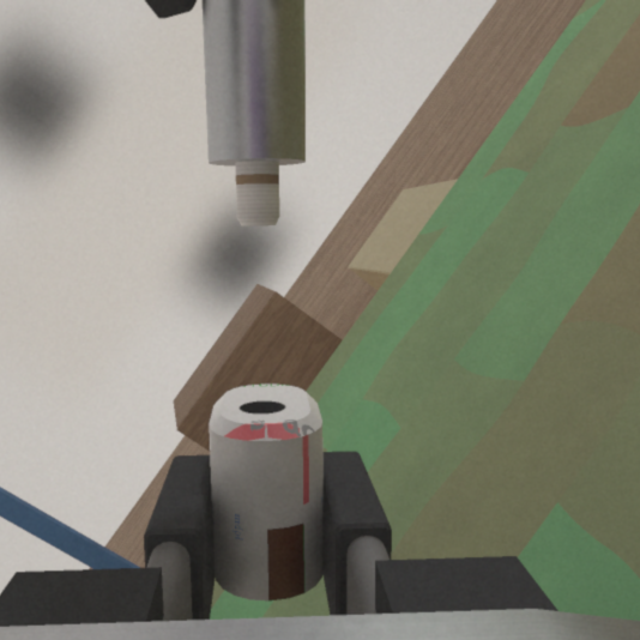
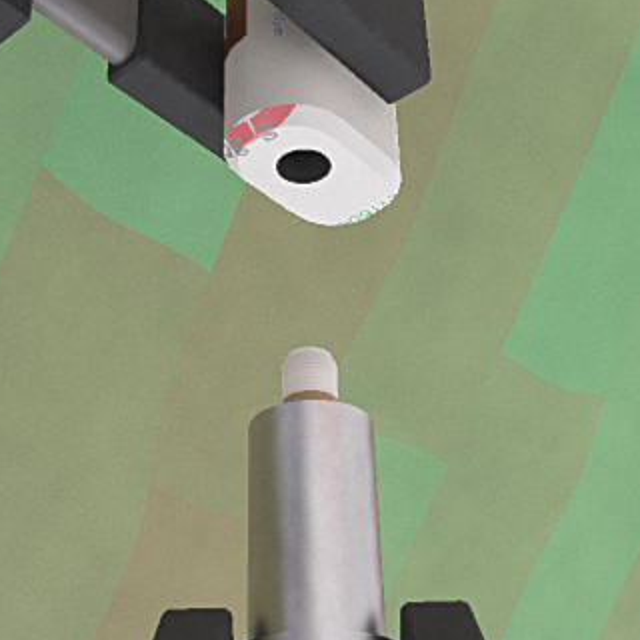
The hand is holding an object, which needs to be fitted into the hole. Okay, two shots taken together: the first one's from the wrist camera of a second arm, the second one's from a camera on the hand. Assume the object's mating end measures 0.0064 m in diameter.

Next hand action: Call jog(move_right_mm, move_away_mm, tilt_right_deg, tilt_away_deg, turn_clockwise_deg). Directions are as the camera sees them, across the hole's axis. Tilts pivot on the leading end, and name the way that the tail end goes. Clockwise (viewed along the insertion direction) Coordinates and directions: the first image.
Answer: jog(0.0, 0.0, 0, 0, 0)
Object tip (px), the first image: (258, 225)
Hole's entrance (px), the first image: (262, 407)
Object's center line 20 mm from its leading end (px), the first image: (255, 86)
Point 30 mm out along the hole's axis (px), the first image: (258, 213)
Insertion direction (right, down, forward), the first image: [0.02, 0.99, 0.16]
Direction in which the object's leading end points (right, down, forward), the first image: [0.02, 0.99, 0.16]
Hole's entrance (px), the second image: (303, 166)
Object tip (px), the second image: (309, 357)
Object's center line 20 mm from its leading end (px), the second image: (313, 516)
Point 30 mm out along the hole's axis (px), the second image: (309, 370)
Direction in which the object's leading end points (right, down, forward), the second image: [-0.03, -0.90, 0.44]
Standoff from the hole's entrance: 28.2 mm
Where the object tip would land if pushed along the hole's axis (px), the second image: (303, 166)
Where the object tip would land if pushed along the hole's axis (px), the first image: (262, 407)
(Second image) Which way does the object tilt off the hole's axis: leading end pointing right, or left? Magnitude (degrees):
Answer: 0 deg
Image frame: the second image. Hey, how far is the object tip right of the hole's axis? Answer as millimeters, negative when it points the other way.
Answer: 0.0
